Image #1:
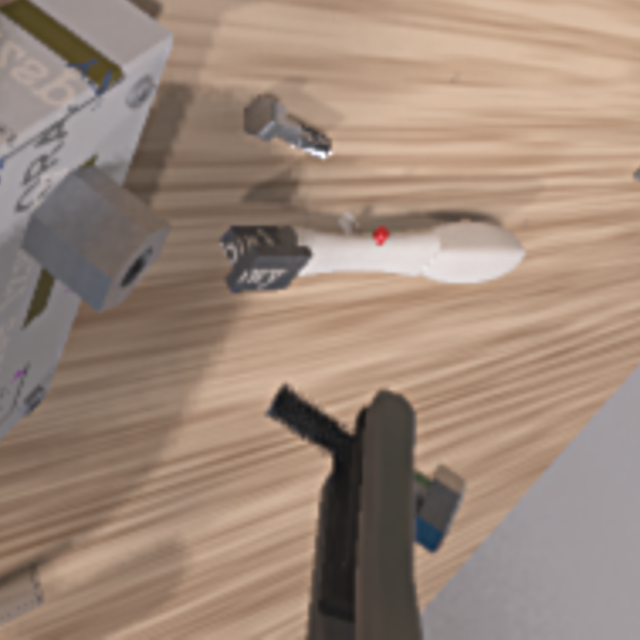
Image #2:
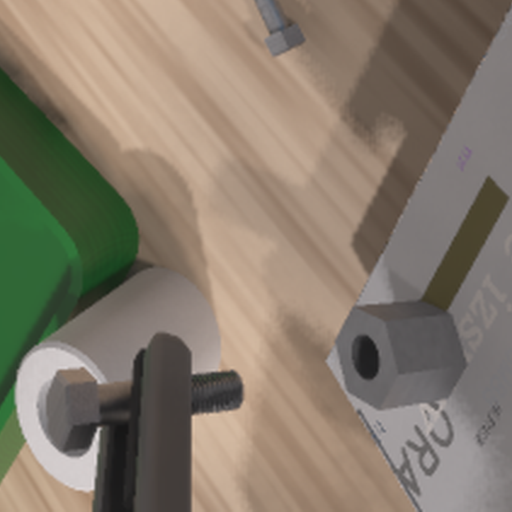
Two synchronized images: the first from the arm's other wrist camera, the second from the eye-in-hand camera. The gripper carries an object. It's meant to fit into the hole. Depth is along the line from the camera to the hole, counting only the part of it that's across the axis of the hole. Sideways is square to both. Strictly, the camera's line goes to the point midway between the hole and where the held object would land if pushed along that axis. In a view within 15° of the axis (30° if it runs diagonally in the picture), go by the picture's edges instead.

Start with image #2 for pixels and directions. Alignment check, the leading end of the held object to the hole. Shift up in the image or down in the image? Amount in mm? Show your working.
Tip at (235, 389), hole at (365, 356)
Gap along the axis ≈ 21.2 mm
Pushed straight in, it lands at (373, 370)
Its miss has a component of 14.5 px down in the image
Scale that way ≈ 9.38 px/mm
Offset = 14.5 / 9.38 = 1.5 mm
Answer: up, 1.5 mm
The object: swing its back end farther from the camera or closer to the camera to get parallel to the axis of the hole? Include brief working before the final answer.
Tip at (235, 389)
20 mm back along its center line: (70, 408)
If it were straight, that would be at (77, 411)
The difference has a component of 6.9 px farther from the camera
At about 4.47 px/mm, that's 6.9 / 4.47 = 1.5 mm
Its back end leans asin(1.5 / 20) = 4° that way, so its tip points closer to the camera
Answer: closer
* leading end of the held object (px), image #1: (274, 398)
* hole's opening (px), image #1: (136, 268)
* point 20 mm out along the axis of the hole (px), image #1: (275, 379)
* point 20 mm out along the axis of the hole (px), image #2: (237, 373)
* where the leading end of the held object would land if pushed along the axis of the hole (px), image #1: (126, 277)
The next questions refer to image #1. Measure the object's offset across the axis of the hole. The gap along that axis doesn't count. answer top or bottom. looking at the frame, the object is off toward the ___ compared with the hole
bottom
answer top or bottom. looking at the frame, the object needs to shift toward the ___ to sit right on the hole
top
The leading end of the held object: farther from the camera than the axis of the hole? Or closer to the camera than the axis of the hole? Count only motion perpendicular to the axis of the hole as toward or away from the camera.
closer
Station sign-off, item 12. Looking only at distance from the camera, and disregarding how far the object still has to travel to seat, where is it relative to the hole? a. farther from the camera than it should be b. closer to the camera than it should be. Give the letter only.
b
